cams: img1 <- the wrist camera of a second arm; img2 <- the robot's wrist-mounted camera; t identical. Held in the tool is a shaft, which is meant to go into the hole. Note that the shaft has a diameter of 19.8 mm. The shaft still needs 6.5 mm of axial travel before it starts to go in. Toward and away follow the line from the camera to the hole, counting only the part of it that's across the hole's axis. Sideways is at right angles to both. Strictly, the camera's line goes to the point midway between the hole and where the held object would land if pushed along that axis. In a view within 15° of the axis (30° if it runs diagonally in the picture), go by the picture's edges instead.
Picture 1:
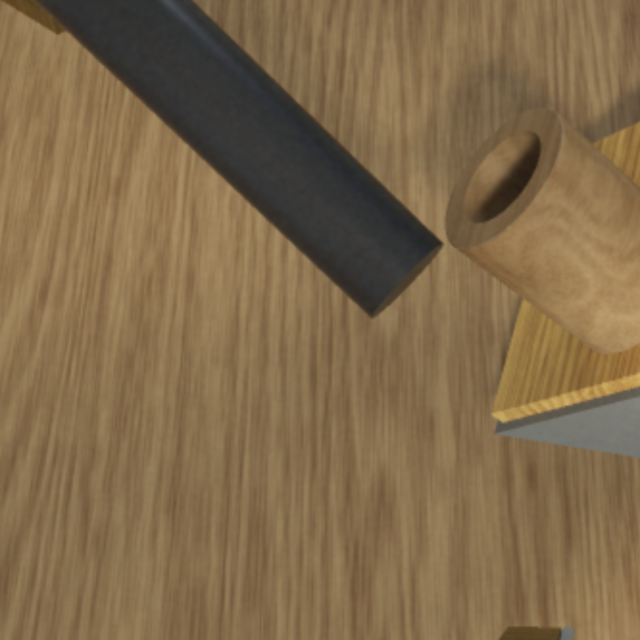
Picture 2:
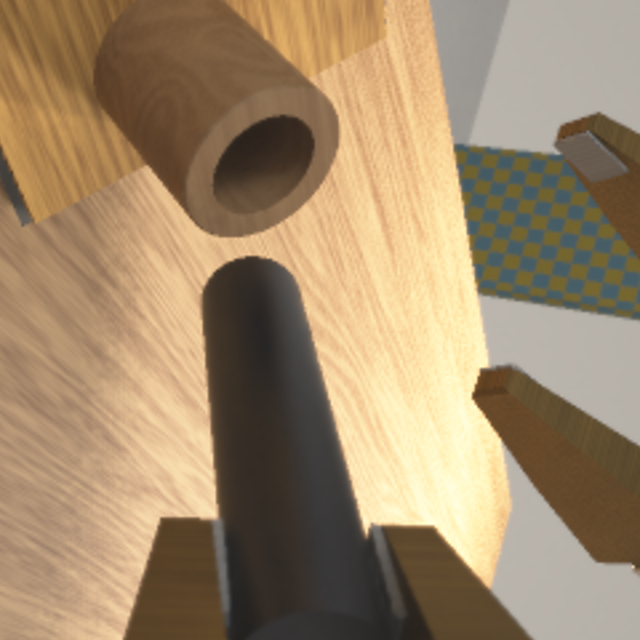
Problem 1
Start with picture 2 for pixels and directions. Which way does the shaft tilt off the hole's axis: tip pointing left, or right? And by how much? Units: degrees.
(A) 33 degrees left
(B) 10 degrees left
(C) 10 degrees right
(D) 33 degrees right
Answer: C

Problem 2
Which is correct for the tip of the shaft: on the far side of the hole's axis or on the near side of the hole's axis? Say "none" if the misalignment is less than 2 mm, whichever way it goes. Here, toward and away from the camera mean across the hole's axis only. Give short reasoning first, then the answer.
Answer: Picture 2: tip at (250, 302), hole at (263, 166)
Picture 1: tip at (407, 281), hole at (501, 176)
Let g be the gap along the axis, d the offset away from picture 2's camera, and s the offset to the right in picture 2
s ≈ -18.5 mm
In picture 2 it looks 18.0 mm out along the axis: 0.74 g + 0.67 d + 0.04 s = 18.0
In picture 1 it looks 1.9 mm out along the axis: 0.9 g - 0.38 d - 0.22 s = 1.9
Solving: g = 6.4 mm, d = 20.9 mm
Final answer: Far side

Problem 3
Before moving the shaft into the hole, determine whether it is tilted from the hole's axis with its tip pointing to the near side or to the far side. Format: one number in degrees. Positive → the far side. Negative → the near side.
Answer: 30

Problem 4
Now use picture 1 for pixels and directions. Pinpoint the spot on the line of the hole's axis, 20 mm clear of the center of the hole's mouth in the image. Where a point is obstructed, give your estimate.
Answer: (424, 113)

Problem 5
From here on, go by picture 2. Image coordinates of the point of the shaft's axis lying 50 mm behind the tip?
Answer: (273, 433)

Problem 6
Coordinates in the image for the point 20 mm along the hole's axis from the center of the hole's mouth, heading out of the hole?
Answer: (321, 228)

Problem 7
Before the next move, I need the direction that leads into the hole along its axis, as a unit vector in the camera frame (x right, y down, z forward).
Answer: [-0.40, -0.66, 0.64]

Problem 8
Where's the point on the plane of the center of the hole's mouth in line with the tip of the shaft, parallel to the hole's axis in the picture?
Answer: (235, 282)

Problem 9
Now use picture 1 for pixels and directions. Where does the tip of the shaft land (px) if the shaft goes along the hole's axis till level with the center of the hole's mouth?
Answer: (433, 298)

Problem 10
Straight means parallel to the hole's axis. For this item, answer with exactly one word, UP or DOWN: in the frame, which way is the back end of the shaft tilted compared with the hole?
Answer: UP

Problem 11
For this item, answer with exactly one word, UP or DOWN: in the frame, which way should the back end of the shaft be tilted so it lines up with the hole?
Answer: DOWN

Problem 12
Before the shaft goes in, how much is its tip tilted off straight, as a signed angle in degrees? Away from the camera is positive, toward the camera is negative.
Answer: -31°

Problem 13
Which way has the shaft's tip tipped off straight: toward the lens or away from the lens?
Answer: Toward the lens, by 31°.
